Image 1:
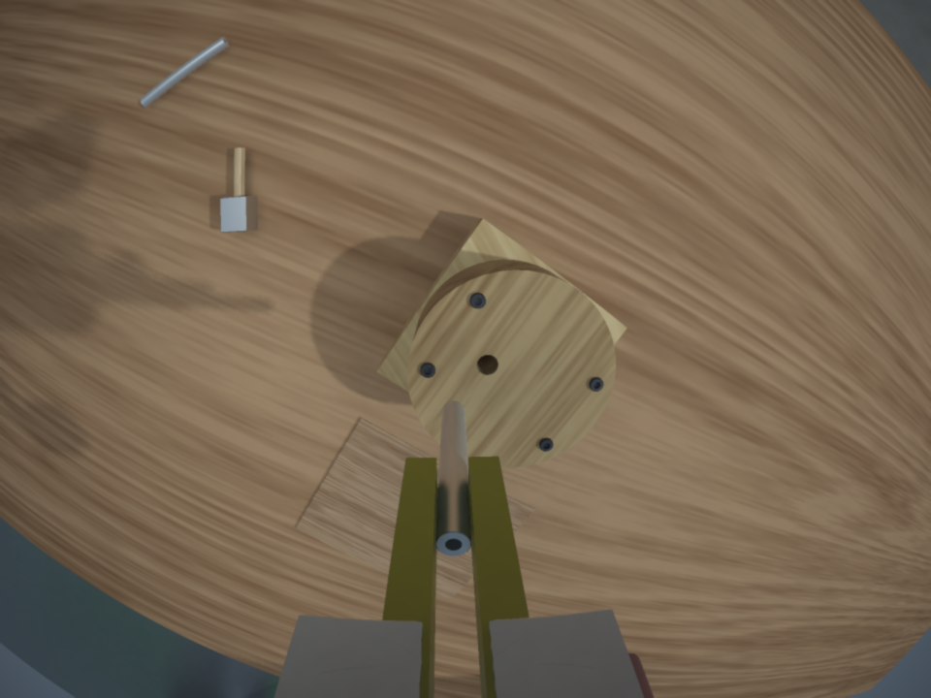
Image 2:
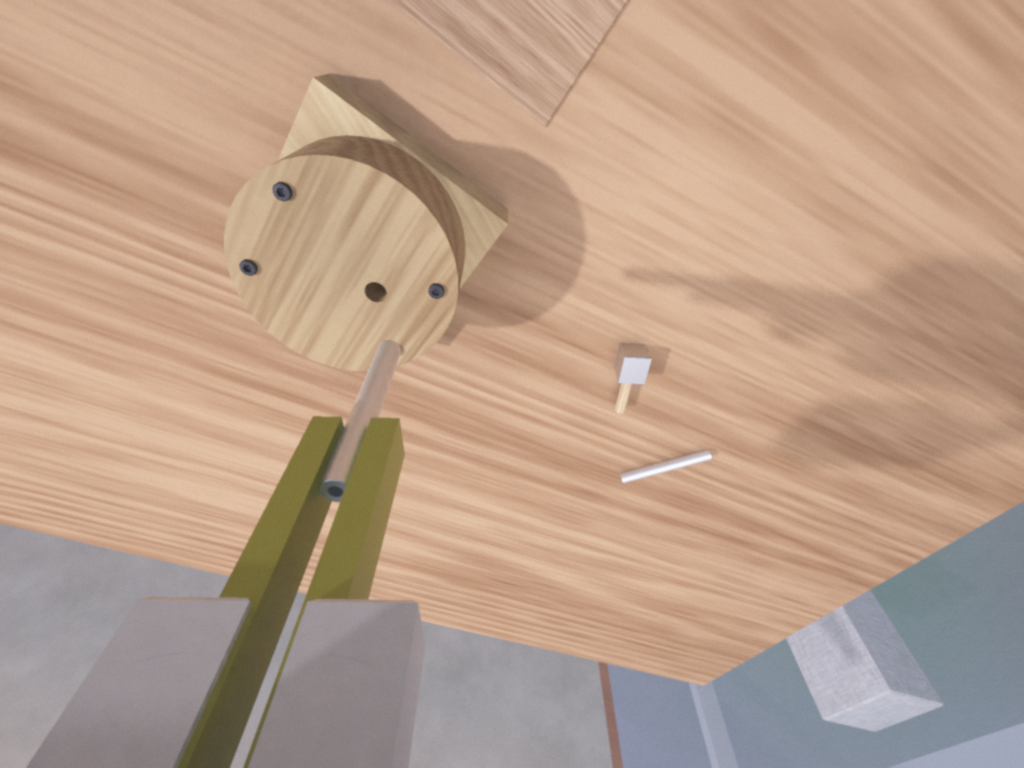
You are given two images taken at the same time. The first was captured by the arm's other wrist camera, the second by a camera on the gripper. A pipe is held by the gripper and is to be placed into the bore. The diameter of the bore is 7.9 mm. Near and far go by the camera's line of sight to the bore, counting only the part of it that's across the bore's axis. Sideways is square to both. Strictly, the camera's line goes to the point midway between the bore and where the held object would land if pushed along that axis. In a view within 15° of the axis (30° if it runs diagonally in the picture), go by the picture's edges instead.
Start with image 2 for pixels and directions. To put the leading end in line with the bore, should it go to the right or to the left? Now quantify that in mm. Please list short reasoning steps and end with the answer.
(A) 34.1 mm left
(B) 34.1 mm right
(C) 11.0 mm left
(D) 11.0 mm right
Leading end at (389, 349), bore at (375, 292)
Gap along the axis ≈ 37.5 mm
Pushed straight in, it lands at (411, 292)
Its miss has a component of 32.7 px to the right
Scale that way ≈ 2.96 px/mm
Offset = 32.7 / 2.96 = 11.0 mm
So: C
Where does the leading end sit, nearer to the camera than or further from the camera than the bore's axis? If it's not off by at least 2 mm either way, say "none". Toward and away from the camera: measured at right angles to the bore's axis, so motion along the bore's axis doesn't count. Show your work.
Image 2: leading end at (389, 349), bore at (375, 292)
Image 1: leading end at (453, 410), bore at (487, 364)
Let g be the gap along the axis, d the offset away from image 2's camera, and s the offset to the right in image 2
s ≈ 11.1 mm
In image 2 it looks 12.7 mm out along the axis: 0.5 g + 0.87 d - 0.05 s = 12.7
In image 1 it looks 10.5 mm out along the axis: 0.34 g - 0.71 d - 0.62 s = 10.5
Solving: g = 37.7 mm, d = -6.4 mm
So: Nearer
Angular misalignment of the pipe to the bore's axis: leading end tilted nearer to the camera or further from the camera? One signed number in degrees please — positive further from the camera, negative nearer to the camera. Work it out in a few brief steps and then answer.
If it were straight, the pipe would be seen about 35° from end-on
It's seen about 34° from end-on
Its tail end leans 35 - 34 = 1° nearer to the camera, so its leading end points further from the camera
So: 1
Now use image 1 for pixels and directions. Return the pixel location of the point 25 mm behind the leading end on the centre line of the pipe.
(453, 458)
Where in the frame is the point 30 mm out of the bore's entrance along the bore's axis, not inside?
(495, 398)
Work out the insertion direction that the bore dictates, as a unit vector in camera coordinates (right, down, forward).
[-0.03, -0.30, 0.95]
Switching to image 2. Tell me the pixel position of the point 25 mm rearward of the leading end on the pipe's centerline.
(369, 401)
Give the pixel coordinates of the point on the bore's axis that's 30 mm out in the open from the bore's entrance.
(353, 336)
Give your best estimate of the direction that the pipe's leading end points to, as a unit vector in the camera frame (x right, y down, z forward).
[-0.01, -0.58, 0.82]
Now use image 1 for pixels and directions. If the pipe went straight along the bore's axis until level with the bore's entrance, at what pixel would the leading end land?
(452, 366)
